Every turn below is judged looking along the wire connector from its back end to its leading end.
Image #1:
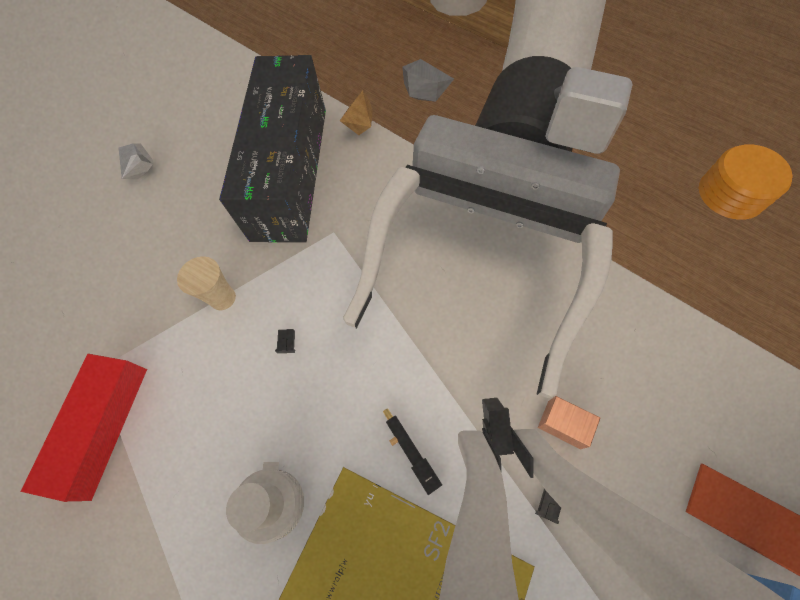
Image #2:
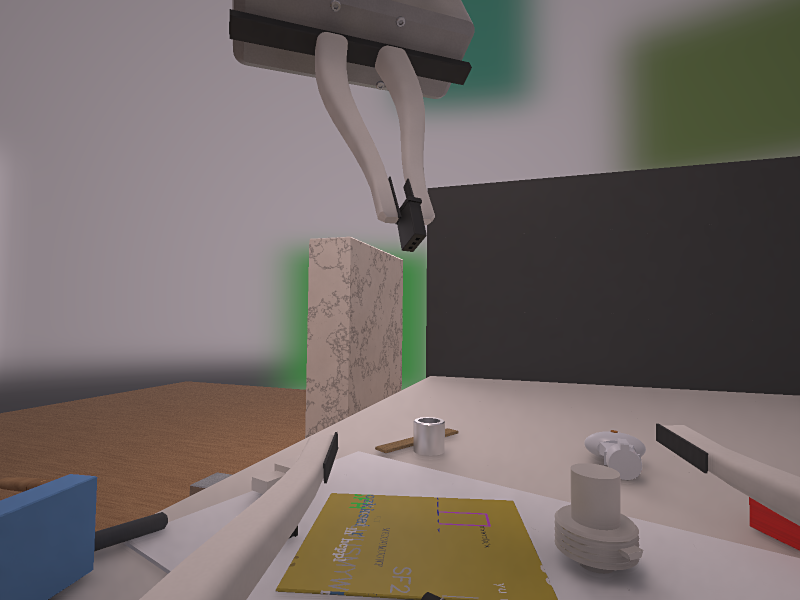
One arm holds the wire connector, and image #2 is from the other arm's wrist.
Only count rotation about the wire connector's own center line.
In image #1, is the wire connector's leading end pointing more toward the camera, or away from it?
away
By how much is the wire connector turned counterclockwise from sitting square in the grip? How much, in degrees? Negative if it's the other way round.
5
